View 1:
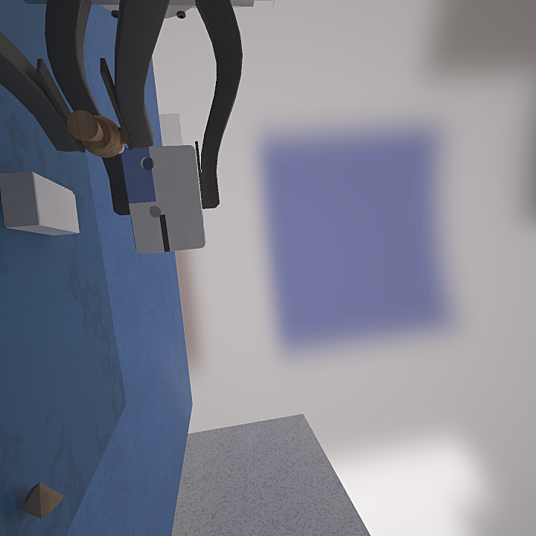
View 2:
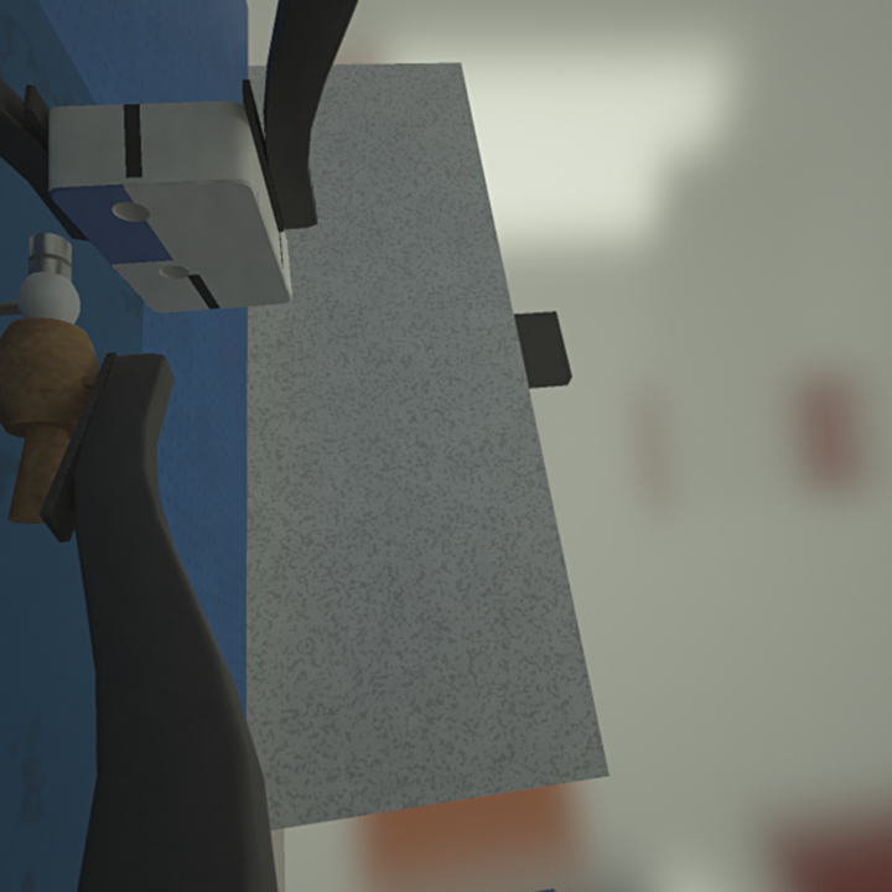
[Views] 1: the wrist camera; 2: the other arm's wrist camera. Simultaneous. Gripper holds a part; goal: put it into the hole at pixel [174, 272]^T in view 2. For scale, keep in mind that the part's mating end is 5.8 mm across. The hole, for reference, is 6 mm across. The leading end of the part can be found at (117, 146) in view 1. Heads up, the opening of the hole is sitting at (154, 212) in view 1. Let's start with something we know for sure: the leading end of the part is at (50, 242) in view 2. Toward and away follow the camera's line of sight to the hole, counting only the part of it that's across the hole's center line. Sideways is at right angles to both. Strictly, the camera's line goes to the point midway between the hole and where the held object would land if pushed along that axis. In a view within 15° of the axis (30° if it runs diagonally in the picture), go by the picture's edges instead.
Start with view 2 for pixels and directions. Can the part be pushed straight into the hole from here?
Not yet. Tilt the part's tail end 2° farther from the camera, pivoting on its tip. Shift the part 20.2 mm right and 23.7 mm farther from the camera. Then slide it straight in.
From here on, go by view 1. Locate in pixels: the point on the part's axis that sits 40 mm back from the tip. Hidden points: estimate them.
(88, 129)
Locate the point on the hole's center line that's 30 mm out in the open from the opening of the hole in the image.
(145, 218)
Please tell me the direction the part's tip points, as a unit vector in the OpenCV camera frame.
[-0.18, -0.19, 0.97]
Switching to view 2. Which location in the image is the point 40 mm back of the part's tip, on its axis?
(45, 480)
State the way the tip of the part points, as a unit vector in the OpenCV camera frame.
[-0.13, -0.96, 0.23]
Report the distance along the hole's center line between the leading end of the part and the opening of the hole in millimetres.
9.5 mm
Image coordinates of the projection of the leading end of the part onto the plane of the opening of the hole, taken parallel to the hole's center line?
(50, 190)
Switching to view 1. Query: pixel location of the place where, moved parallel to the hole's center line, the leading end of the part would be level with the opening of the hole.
(122, 148)
